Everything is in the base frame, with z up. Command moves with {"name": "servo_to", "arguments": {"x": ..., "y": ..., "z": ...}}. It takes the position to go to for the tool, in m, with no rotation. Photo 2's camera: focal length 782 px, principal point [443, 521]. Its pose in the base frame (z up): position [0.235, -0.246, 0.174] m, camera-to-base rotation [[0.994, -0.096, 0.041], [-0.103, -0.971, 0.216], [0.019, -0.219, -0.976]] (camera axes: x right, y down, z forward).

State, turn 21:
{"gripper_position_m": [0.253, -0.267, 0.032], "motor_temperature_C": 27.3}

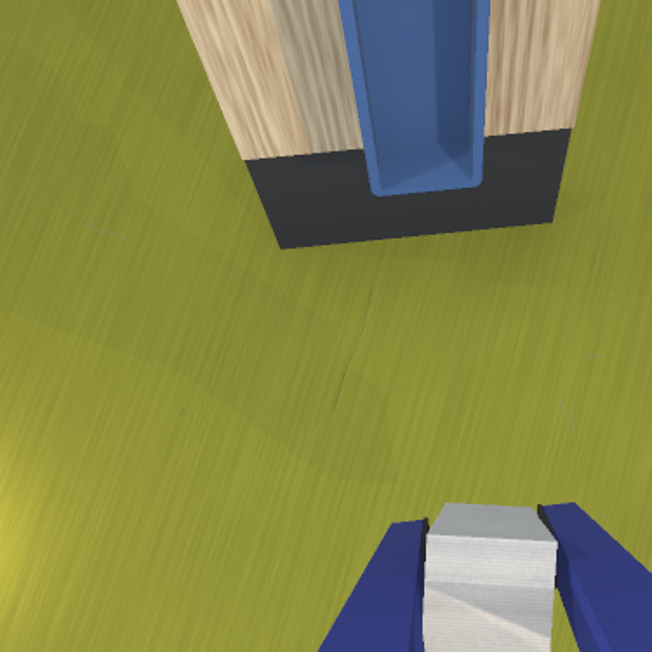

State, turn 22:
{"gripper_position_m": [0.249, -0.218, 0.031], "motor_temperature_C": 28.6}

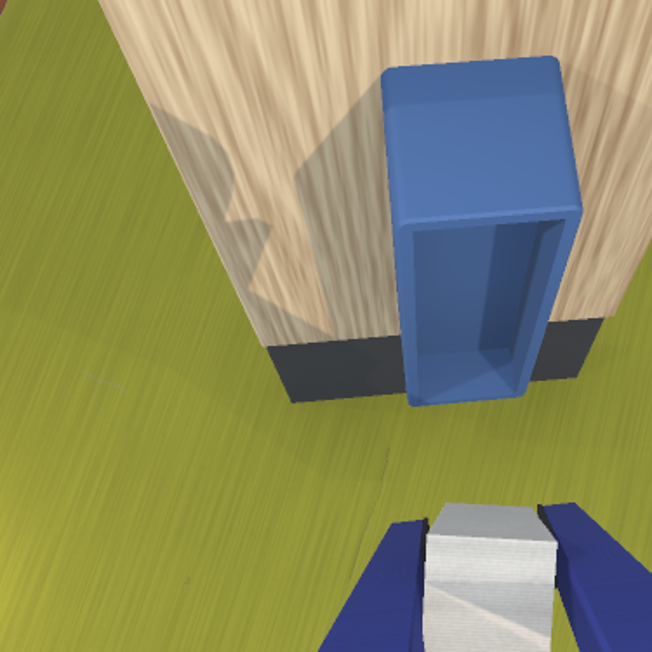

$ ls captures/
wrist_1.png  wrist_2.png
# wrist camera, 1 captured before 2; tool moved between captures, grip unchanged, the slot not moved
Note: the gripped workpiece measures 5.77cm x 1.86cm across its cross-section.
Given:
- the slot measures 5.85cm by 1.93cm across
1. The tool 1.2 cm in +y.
{"name": "servo_to", "arguments": {"x": 0.249, "y": -0.206, "z": 0.031}}
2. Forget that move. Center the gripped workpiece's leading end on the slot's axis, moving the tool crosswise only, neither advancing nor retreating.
{"name": "servo_to", "arguments": {"x": 0.248, "y": -0.218, "z": 0.051}}
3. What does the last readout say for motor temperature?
28.6 C
